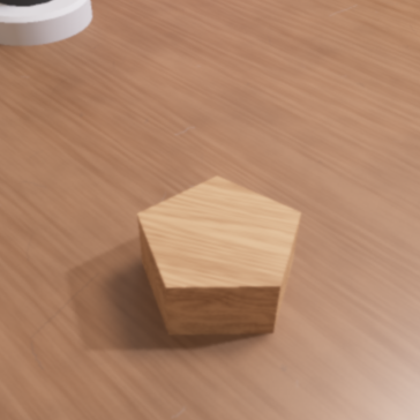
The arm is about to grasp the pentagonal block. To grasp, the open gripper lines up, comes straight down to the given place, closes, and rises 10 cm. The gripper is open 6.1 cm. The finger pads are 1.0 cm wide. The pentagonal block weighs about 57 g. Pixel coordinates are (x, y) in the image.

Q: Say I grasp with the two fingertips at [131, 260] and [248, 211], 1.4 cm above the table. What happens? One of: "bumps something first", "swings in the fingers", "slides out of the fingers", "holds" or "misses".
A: holds
